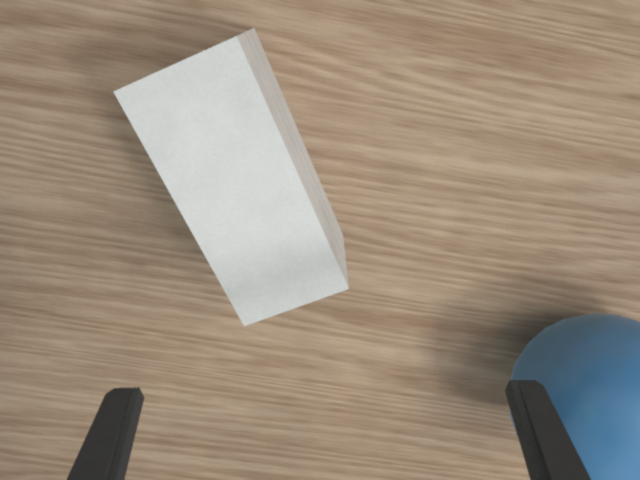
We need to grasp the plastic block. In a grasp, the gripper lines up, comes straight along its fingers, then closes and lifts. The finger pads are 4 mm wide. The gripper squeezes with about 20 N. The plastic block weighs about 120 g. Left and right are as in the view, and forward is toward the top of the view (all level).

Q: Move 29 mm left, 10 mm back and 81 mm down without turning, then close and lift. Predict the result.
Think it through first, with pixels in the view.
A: Open fingertips: [131, 265] and [351, 260]
Their height above the table: 16 mm
Way in: clear.
The fingers overlap it by 28 mm from their tips.
They meet a corner or a slope.
That's too steep for friction to hold.
Answer: It slips out as the fingers close.
